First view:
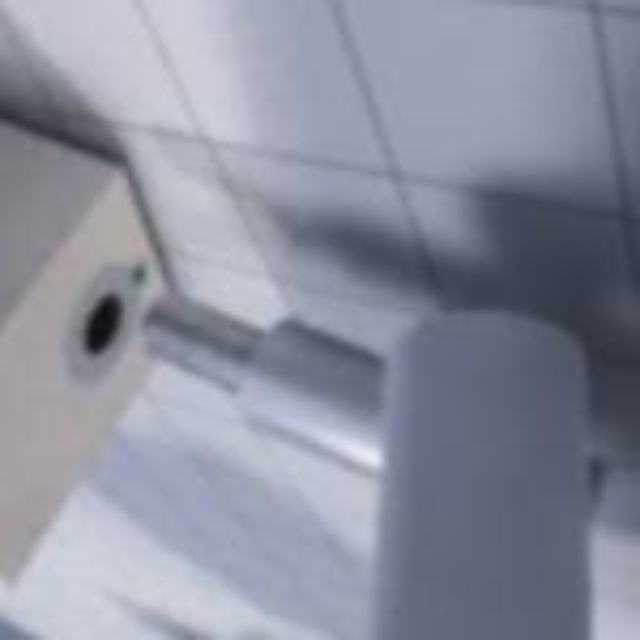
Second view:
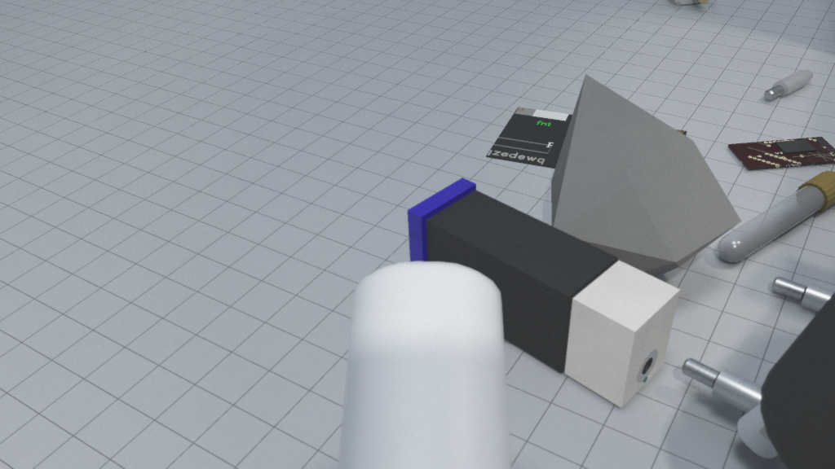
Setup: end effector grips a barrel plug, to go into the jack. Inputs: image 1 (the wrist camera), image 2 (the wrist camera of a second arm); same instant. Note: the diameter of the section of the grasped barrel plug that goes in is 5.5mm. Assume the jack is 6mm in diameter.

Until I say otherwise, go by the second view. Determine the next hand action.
Move the barrel plug 5.9 mm down in the image and 4.6 mm towards the camera. Then push it straight in.
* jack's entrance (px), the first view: (103, 324)
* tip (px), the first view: (155, 319)
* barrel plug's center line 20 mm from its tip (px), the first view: (373, 415)
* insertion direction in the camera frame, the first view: [-0.92, -0.30, 0.25]
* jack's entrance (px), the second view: (647, 365)
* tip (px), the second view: (684, 364)
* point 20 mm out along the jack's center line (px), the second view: (708, 399)
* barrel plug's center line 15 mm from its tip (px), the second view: (732, 388)
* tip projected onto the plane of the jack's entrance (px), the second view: (660, 351)
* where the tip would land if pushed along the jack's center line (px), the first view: (74, 283)
